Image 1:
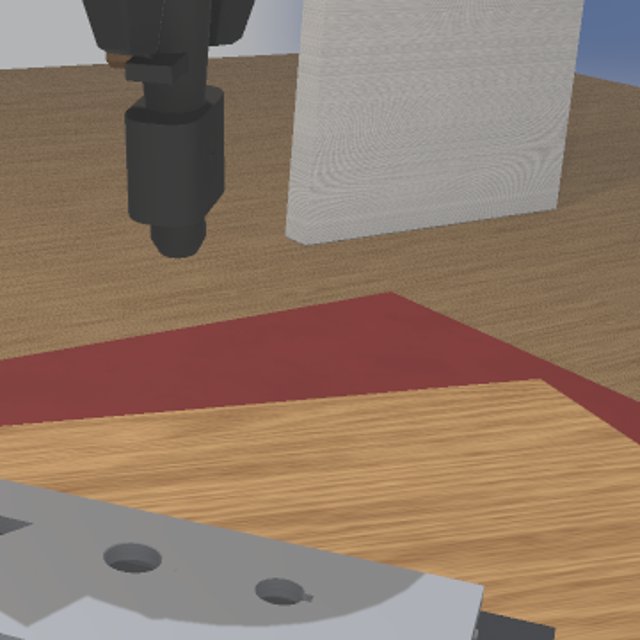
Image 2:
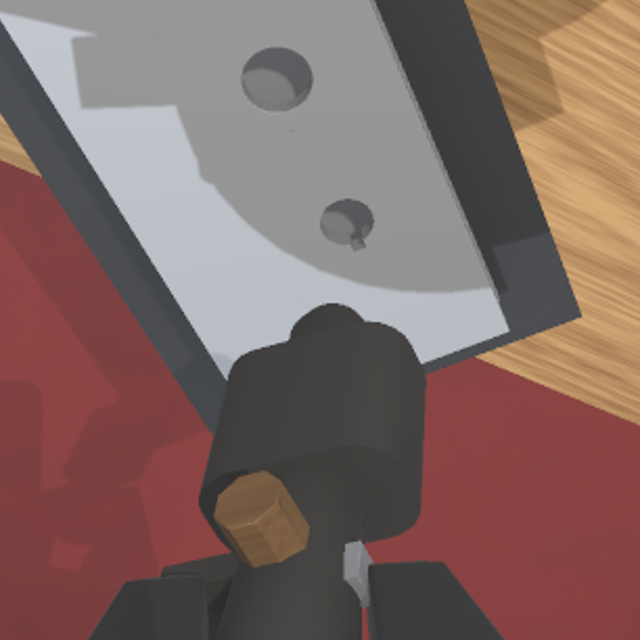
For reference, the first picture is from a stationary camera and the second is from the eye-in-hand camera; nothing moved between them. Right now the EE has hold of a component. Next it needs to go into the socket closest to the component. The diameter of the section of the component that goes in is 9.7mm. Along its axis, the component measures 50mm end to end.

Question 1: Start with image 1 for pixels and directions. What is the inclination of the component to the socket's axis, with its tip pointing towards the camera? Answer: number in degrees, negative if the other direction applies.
-8
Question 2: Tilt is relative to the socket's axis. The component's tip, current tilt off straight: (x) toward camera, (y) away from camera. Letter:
y
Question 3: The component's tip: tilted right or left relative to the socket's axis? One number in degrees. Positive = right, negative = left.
4
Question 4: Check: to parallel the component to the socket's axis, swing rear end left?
no
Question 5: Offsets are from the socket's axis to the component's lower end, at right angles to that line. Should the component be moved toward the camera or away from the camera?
toward the camera
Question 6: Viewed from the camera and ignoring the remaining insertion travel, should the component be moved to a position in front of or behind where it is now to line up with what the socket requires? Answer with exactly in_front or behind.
in_front
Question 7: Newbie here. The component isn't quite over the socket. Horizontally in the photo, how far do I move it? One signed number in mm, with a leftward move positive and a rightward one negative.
+5 mm
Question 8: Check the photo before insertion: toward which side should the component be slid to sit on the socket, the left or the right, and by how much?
The left, 5 mm
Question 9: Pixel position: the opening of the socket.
(133, 557)
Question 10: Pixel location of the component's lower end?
(178, 249)
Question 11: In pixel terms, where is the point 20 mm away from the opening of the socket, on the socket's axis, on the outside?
(138, 459)
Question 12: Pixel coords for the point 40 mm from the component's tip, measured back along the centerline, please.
(173, 29)
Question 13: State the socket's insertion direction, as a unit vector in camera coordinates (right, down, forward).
[-0.04, 0.96, 0.27]
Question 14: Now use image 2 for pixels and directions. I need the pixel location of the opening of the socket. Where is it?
(277, 81)
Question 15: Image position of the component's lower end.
(334, 327)
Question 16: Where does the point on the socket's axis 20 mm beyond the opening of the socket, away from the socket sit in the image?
(281, 142)
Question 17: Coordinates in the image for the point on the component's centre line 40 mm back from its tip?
(293, 615)
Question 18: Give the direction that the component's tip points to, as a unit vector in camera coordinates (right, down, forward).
[0.07, -0.60, 0.80]
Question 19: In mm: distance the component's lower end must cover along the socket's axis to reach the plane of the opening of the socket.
60 mm
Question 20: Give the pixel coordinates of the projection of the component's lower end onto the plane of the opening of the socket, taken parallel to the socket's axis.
(308, 97)
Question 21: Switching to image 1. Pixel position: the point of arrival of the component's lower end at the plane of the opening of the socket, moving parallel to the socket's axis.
(161, 554)
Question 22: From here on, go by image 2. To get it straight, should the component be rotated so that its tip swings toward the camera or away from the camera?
Away from the camera
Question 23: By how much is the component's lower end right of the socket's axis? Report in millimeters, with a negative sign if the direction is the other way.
5
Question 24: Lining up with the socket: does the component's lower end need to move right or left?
left
